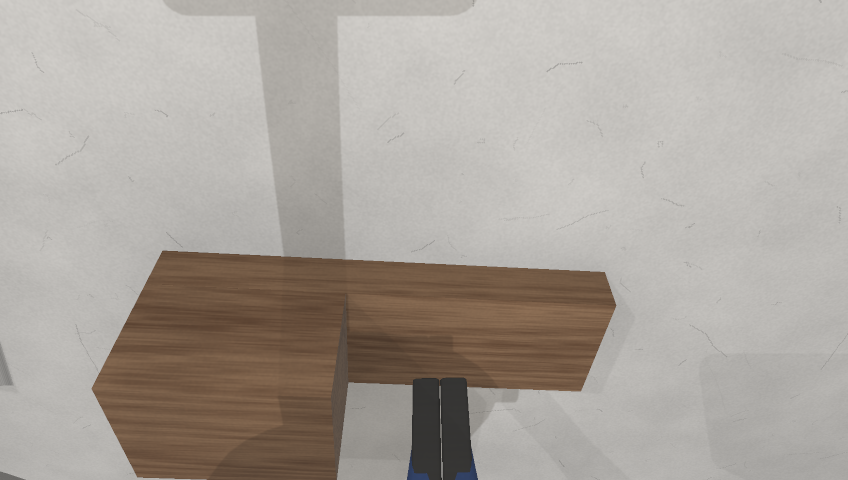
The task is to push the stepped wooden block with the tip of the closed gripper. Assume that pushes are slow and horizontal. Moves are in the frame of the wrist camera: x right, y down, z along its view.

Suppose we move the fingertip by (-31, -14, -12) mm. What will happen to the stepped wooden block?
It slides, and turns counterclockwise by about 15° (seen from above).

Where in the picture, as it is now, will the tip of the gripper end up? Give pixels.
(298, 340)
